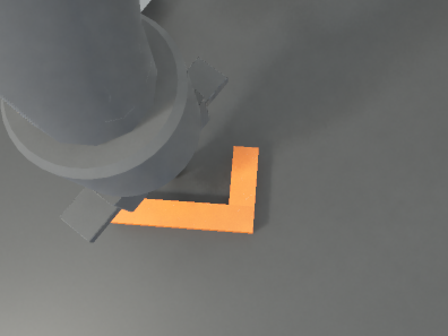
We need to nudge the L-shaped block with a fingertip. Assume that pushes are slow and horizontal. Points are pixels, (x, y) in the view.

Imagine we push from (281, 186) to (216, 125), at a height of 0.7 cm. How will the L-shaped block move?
It slides, and turns counterclockwise by about 35° (seen from above).
